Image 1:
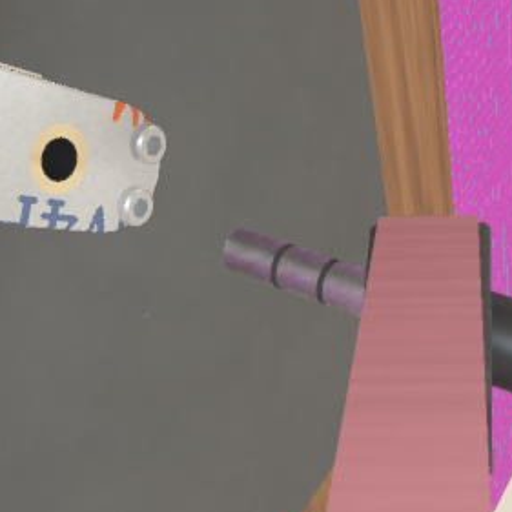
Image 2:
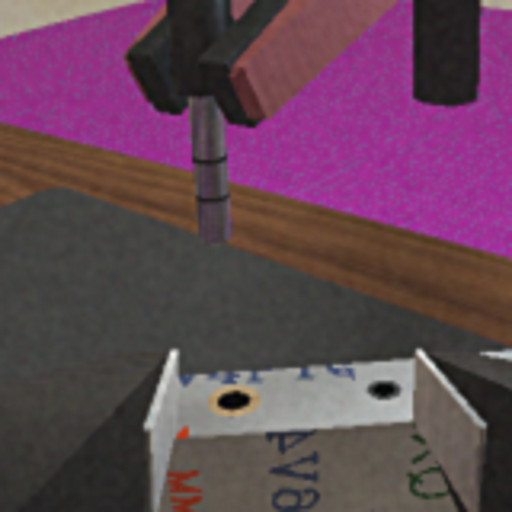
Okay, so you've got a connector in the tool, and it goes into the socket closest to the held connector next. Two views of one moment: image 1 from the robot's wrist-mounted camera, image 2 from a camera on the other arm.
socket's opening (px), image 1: [59, 159]
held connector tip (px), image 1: [233, 248]
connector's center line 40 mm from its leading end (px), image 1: [485, 335]
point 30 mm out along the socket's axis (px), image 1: [211, 212]
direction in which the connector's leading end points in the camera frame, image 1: [-0.88, -0.33, 0.35]
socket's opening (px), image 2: [233, 400]
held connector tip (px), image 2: [216, 240]
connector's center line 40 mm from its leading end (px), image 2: [200, 33]
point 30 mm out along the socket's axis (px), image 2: [221, 270]
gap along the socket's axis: 35 mm
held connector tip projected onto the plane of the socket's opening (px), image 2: [230, 390]
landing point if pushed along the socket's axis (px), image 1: [58, 184]
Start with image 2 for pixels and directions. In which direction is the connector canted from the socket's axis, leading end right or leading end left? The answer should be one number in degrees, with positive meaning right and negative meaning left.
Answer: -1
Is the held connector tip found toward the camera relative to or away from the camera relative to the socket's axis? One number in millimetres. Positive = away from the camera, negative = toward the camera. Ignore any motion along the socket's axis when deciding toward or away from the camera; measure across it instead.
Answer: 4
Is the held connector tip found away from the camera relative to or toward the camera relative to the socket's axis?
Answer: away
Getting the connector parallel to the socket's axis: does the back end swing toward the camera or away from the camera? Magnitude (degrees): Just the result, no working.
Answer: away, 1 degree
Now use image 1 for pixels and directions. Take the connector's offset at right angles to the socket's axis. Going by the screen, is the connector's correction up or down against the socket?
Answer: The correction is up on the screen.
